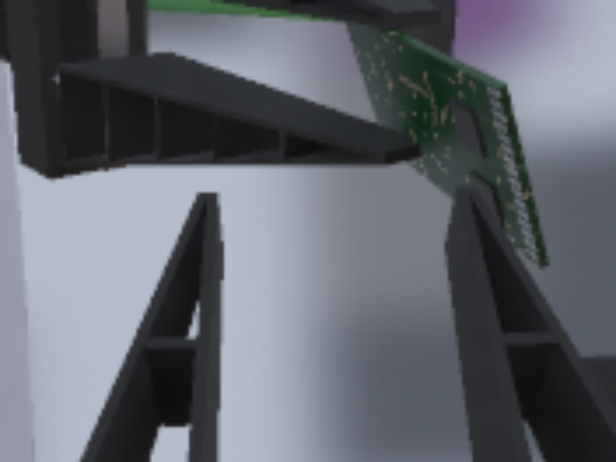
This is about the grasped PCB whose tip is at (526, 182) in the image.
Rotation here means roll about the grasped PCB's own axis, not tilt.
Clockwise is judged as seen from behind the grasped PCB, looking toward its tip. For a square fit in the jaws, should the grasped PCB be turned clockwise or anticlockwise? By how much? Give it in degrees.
anticlockwise, 23°
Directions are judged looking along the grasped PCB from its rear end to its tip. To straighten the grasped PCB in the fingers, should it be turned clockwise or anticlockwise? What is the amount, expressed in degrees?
anticlockwise, 23°
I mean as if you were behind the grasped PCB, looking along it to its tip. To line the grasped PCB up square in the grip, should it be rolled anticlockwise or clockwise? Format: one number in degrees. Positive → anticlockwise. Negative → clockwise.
23
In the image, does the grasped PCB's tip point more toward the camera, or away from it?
toward
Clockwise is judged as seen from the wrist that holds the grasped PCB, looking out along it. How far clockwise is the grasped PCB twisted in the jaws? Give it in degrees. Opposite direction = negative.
23
